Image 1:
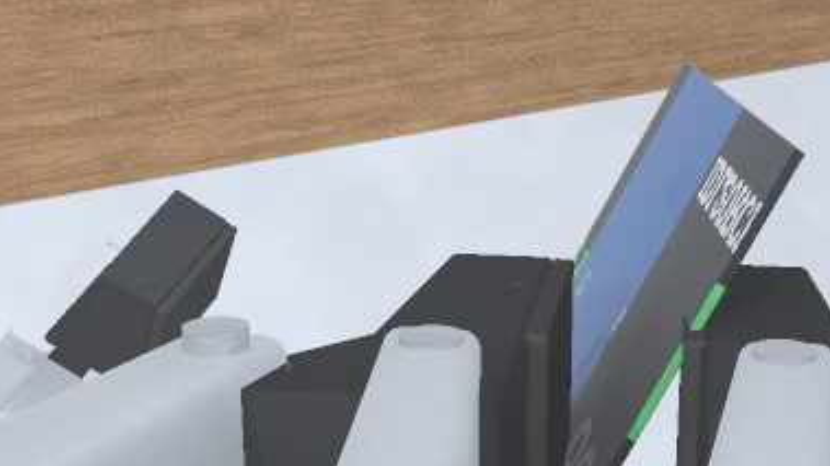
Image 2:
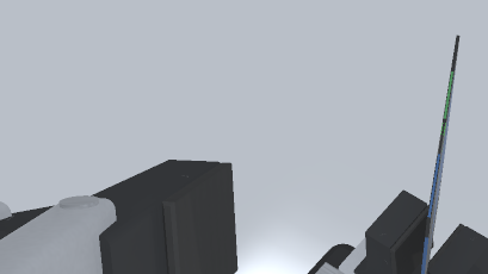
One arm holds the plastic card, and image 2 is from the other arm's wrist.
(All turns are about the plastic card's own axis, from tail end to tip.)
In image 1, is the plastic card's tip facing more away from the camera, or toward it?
Away
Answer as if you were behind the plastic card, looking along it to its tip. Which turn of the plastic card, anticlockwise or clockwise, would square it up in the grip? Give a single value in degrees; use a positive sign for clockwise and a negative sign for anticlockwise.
-28
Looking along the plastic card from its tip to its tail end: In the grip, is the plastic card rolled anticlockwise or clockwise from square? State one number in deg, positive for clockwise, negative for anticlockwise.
-28
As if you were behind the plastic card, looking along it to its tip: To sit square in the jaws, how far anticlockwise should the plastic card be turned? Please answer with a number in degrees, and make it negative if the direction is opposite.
28
